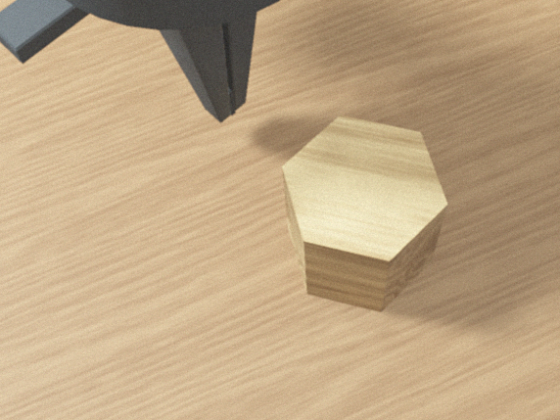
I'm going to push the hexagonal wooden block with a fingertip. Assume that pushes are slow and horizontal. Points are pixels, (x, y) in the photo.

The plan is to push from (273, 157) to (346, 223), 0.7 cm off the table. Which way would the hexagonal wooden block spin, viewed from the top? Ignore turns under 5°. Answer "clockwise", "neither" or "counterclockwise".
neither
